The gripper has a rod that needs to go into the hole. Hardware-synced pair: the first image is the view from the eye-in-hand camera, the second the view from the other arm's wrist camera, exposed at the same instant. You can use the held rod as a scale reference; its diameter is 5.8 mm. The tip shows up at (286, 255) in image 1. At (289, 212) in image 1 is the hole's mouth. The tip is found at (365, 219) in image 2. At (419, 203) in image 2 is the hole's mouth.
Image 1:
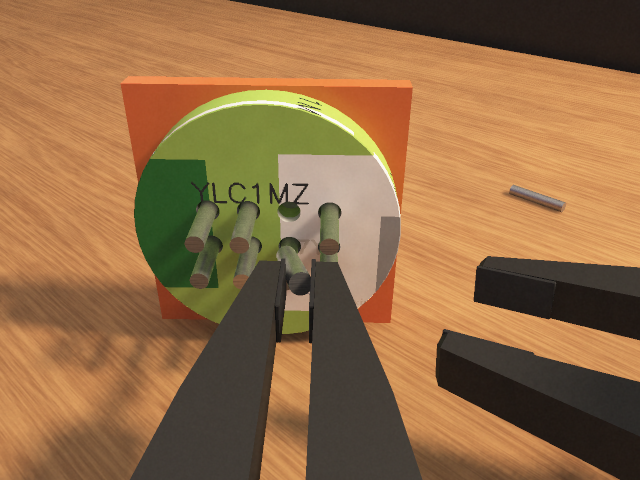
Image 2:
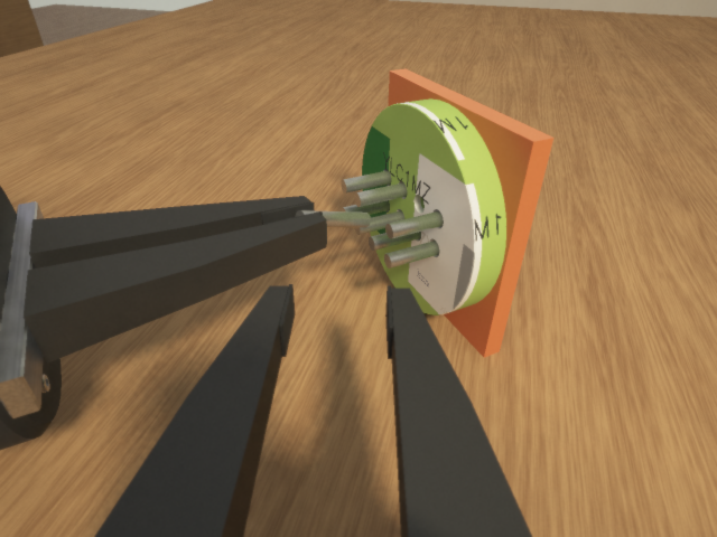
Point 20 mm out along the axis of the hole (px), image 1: (284, 244)
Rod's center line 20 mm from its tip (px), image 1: (295, 272)
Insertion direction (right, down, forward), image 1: [0.02, -0.52, 0.85]
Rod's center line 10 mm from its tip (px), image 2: (345, 219)
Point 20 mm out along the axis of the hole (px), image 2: (374, 214)
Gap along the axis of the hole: 24 mm
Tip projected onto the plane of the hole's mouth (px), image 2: (420, 206)
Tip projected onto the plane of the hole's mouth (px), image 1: (291, 214)

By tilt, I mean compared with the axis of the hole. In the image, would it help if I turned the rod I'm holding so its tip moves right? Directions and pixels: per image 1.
Yes

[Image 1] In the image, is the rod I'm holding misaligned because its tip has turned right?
No

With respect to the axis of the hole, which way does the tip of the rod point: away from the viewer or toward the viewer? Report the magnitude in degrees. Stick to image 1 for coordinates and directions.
21° away

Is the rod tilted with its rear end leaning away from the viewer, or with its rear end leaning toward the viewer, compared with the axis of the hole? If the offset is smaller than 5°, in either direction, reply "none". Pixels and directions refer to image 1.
Toward

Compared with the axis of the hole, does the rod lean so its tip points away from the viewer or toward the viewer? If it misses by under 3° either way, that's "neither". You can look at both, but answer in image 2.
Away

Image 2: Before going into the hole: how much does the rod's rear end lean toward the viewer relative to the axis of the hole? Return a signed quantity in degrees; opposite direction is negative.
+20
